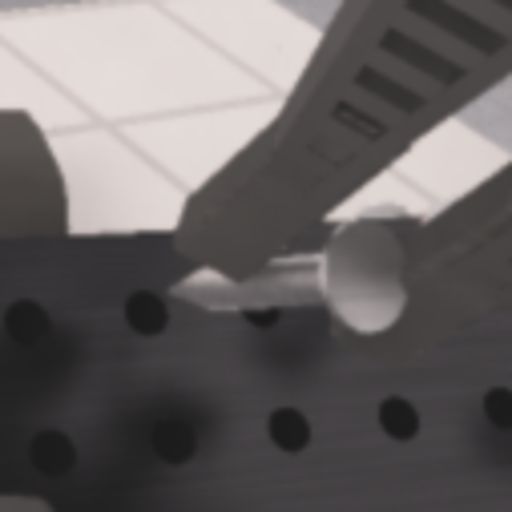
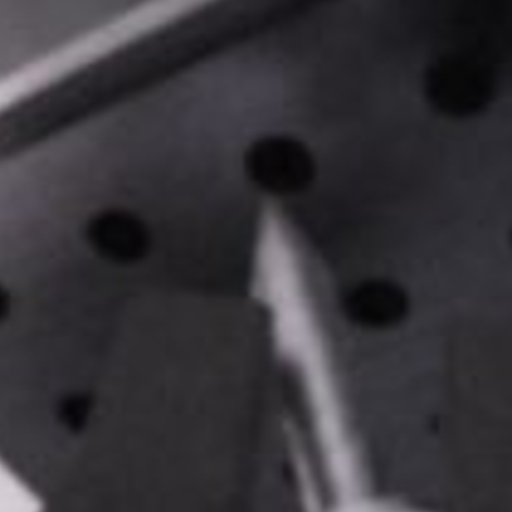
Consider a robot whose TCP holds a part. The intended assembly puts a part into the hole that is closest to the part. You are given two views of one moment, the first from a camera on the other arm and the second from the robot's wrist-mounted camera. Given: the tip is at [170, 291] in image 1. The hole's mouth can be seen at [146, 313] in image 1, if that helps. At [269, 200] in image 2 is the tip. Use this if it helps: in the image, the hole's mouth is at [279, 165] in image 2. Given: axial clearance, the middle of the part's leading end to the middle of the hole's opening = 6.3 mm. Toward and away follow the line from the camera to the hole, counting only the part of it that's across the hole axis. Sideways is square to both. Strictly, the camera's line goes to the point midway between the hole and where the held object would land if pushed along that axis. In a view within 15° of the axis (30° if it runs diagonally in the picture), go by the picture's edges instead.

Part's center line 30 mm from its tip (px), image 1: [348, 276]
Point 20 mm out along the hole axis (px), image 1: [223, 261]
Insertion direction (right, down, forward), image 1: [-0.30, 0.33, 0.89]
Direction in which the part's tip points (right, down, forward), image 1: [-0.49, 0.08, 0.87]
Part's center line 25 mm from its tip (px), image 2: [339, 464]
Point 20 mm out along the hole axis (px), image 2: [248, 326]
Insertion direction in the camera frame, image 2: [0.01, -0.54, 0.84]
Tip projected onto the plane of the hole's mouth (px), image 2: [278, 155]
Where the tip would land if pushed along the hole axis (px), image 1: [147, 306]
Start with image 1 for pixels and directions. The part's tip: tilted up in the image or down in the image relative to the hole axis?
Up
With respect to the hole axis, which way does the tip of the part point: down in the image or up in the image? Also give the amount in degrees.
Up, 18°
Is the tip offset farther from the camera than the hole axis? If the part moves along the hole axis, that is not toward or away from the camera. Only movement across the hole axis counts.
Yes
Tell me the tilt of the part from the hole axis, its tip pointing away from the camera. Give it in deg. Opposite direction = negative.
-2
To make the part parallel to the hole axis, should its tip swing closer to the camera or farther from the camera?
Farther
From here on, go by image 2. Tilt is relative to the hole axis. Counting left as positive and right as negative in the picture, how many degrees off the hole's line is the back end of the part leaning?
-18°
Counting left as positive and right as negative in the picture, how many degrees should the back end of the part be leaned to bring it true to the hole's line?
18°
